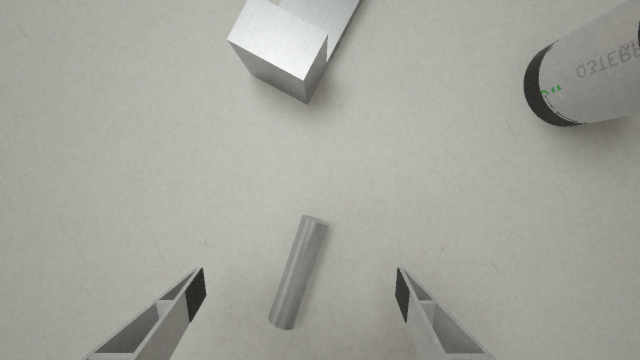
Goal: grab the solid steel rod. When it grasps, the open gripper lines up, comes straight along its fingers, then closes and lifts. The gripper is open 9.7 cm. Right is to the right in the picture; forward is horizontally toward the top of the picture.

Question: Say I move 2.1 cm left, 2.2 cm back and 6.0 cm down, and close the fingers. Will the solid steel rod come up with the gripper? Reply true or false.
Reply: true

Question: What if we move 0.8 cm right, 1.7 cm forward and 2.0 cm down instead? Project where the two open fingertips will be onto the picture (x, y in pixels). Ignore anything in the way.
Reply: [232, 239] and [400, 239]

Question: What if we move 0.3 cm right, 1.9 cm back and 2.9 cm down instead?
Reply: [229, 295] and [388, 295]

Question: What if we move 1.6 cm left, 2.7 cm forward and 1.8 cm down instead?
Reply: [188, 223] and [359, 223]

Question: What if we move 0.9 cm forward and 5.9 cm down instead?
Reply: [238, 238] and [374, 238]

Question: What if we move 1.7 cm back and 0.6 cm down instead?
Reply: [209, 309] and [392, 310]

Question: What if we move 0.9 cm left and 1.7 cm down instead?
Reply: [201, 270] and [372, 270]

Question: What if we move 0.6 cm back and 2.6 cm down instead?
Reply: [222, 276] and [384, 276]

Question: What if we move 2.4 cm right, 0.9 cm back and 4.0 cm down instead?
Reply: [267, 272] and [417, 272]
